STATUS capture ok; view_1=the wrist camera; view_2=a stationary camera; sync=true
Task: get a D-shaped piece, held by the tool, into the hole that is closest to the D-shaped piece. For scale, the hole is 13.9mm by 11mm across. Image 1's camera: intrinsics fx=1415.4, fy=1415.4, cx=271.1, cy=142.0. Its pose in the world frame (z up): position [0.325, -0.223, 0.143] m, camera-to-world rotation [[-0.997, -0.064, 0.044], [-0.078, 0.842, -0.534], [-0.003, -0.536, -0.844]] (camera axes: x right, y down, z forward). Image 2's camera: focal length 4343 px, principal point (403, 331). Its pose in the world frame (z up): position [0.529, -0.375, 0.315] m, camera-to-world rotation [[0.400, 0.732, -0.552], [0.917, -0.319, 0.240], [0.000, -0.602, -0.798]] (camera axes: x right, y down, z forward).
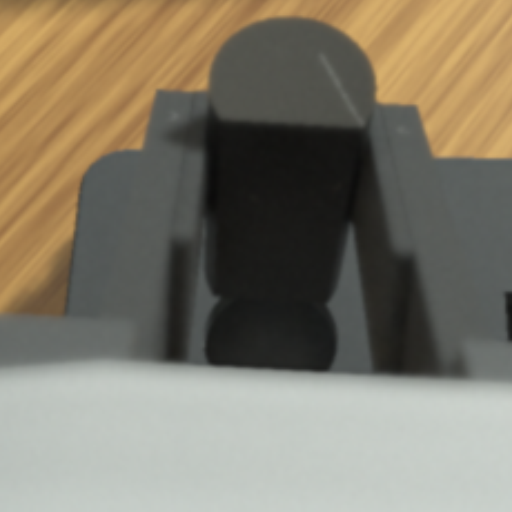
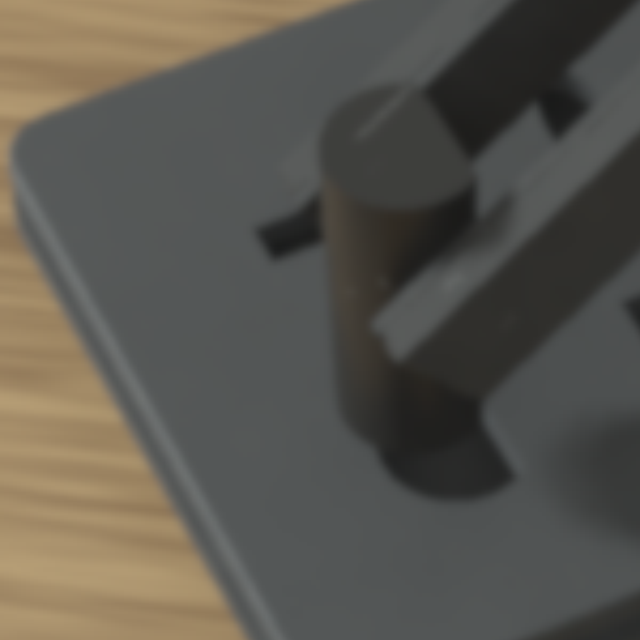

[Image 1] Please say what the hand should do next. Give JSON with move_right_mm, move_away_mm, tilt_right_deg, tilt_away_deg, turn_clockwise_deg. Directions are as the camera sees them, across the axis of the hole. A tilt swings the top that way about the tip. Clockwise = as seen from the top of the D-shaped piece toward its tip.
{"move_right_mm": -0.2, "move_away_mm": -3.8, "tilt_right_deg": -3, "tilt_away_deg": 0, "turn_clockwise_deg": 0}
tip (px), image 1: (272, 265)
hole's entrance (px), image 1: (270, 338)
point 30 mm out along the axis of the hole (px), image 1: (269, 189)
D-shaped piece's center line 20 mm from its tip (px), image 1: (284, 157)
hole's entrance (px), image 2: (454, 436)
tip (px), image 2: (414, 391)
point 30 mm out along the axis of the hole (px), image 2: (457, 220)
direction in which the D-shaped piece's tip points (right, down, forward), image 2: [0.03, 0.64, 0.77]
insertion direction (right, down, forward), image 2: [0.00, 0.60, 0.80]
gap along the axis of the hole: 8.8 mm
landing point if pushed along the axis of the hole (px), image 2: (414, 451)
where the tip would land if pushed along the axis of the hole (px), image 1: (272, 304)
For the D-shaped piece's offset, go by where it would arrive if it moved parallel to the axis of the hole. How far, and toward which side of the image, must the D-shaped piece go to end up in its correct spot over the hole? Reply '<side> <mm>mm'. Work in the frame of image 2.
right 3.5mm
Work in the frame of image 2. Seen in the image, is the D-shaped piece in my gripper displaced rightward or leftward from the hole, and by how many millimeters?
Leftward, 3.5 mm
